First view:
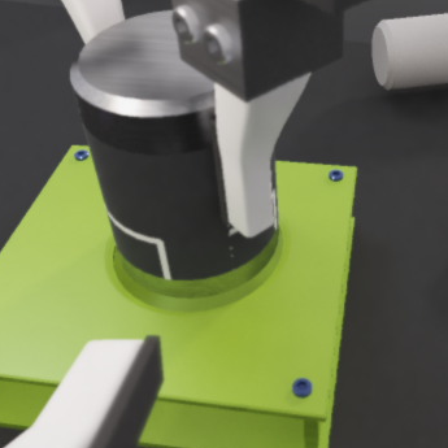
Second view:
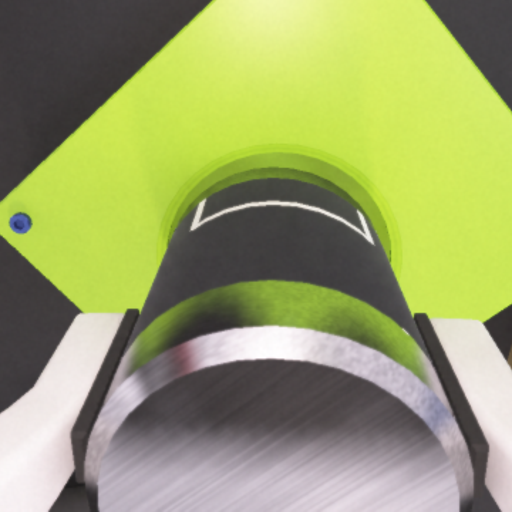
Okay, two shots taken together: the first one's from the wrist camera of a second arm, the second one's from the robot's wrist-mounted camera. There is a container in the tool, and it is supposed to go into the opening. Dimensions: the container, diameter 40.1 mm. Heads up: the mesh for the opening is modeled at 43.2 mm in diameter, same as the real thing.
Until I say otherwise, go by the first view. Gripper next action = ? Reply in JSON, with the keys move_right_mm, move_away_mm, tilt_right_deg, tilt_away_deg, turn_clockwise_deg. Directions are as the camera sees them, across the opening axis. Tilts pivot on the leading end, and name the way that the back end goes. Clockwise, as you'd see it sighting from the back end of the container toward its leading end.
{"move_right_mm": -0.5, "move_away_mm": 0.5, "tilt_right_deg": 0, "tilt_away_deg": 0, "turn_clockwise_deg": 0}
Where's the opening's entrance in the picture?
x=198, y=242
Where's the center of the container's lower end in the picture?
x=200, y=241
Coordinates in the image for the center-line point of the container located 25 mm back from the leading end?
x=188, y=165
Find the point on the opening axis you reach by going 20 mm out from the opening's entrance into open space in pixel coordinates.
x=188, y=182
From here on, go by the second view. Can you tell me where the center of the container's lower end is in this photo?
x=274, y=264
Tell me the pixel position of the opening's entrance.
x=277, y=261
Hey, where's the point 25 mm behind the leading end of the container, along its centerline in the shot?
x=274, y=340
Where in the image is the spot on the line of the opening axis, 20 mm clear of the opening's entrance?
x=279, y=319
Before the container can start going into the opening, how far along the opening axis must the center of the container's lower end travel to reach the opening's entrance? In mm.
0.7 mm
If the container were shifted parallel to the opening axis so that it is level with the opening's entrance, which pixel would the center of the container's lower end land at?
x=274, y=262
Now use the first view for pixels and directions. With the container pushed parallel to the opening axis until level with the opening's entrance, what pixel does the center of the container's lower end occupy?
x=200, y=243
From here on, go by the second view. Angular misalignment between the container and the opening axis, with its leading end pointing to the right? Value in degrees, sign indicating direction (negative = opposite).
0
